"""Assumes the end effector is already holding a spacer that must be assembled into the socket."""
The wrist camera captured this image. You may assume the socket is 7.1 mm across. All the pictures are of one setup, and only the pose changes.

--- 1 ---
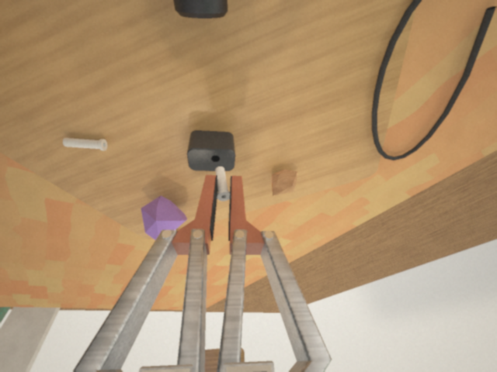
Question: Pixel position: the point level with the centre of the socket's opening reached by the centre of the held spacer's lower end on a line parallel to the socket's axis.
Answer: [219, 159]

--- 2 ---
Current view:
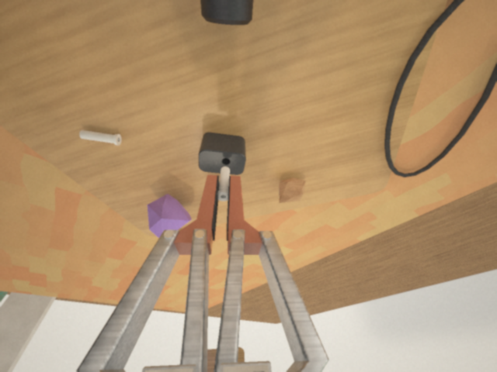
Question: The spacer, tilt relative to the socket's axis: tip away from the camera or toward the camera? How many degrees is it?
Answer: 0°
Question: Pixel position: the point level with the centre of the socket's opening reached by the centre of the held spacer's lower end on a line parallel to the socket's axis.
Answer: [225, 161]
